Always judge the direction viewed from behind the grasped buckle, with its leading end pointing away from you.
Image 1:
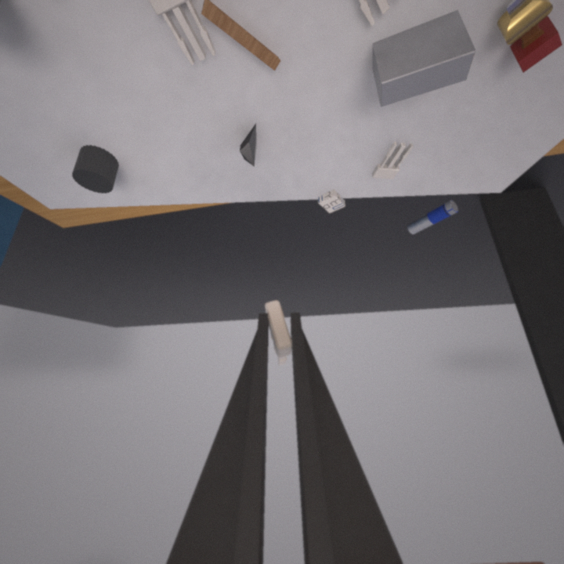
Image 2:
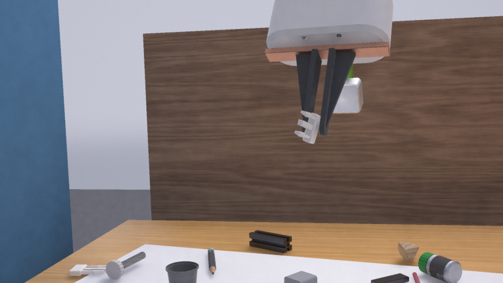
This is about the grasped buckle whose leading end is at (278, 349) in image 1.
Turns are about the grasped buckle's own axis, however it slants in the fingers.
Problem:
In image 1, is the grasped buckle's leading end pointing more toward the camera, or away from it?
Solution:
Away
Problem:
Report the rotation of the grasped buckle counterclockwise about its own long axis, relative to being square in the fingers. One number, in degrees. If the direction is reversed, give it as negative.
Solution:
15
